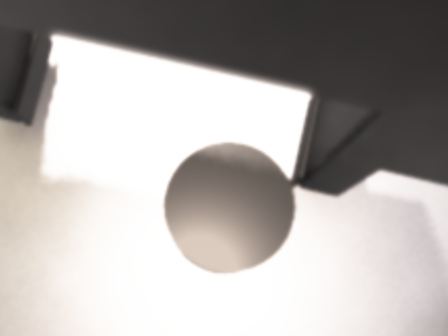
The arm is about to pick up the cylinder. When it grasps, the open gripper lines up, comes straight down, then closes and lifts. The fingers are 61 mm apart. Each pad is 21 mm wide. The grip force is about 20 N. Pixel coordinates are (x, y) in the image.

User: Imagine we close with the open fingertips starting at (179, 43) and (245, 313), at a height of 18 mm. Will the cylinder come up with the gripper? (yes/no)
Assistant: yes
